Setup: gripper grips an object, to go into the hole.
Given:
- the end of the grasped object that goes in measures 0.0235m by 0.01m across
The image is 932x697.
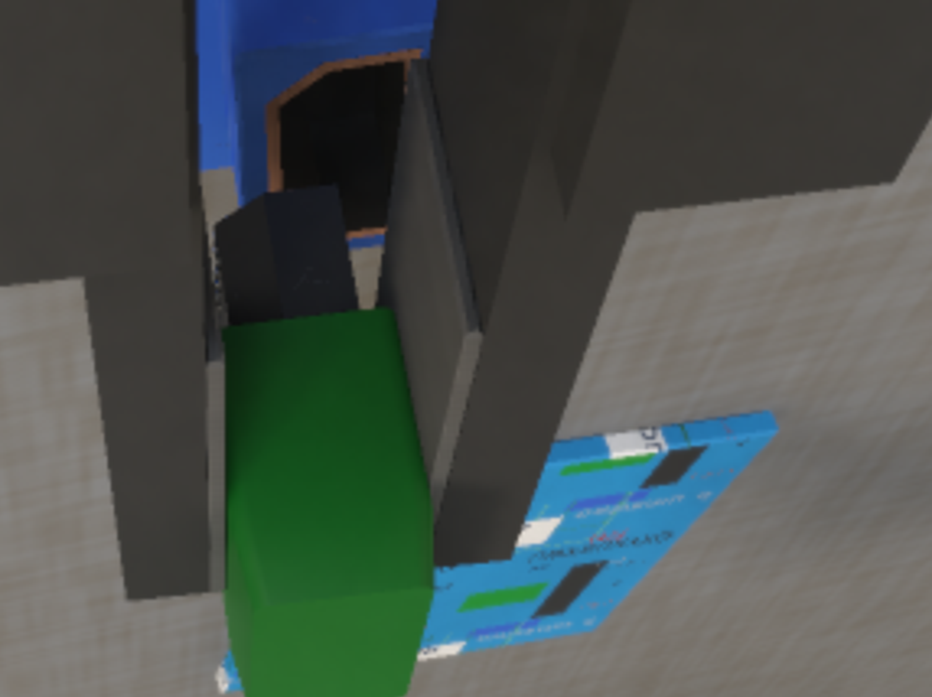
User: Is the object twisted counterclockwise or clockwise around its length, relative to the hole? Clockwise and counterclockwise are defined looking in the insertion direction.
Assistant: clockwise
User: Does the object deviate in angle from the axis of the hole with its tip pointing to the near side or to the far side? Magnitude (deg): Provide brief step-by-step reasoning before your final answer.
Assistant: If it were straight, the object would be seen about 58° from end-on
It's seen about 58° from end-on
Its rear end leans 58 - 58 = 0°
Answer: 0°
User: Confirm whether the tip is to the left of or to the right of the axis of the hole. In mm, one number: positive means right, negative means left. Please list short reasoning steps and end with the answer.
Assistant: Tip at x=271, y=268, hole at x=340, y=156
Gap along the axis ≈ 8.4 mm
Pushed straight in, it lands at x=259, y=188
Its miss has a component of 85.3 px left
Scale that way ≈ 11.57 px/mm
Offset = 85.3 / 11.57 = 7.4 mm
Answer: -7.4
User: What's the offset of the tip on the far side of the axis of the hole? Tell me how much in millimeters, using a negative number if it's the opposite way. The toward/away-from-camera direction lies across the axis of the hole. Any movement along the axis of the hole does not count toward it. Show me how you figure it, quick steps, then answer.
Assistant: Tip at x=271, y=268, hole at x=340, y=156
Gap along the axis ≈ 8.4 mm
Pushed straight in, it lands at x=259, y=188
Its miss has a component of 15.0 px to the far side
Scale that way ≈ 6.63 px/mm
Offset = 15.0 / 6.63 = 2.3 mm
Answer: 2.3
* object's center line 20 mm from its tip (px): x=305, y=473
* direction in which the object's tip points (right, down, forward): [-0.09, -0.91, 0.40]
